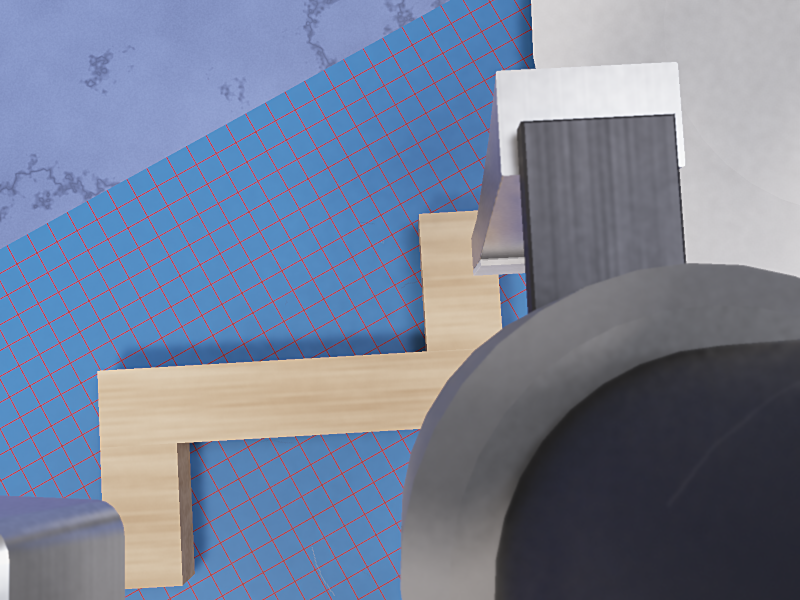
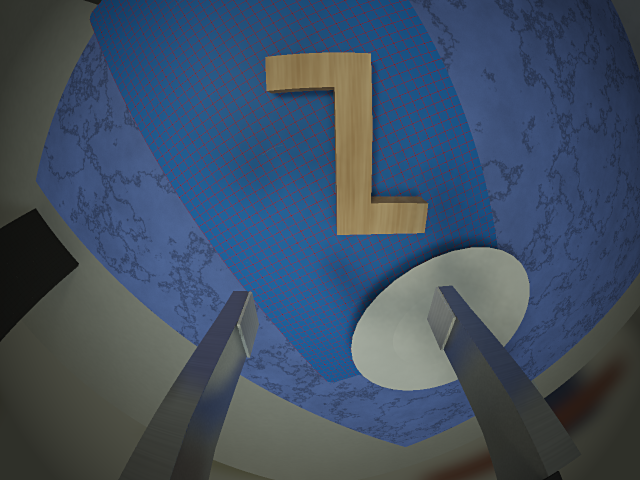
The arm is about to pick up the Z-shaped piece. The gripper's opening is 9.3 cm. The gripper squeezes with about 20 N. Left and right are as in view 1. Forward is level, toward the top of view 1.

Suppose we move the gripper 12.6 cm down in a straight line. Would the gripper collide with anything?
Yes.
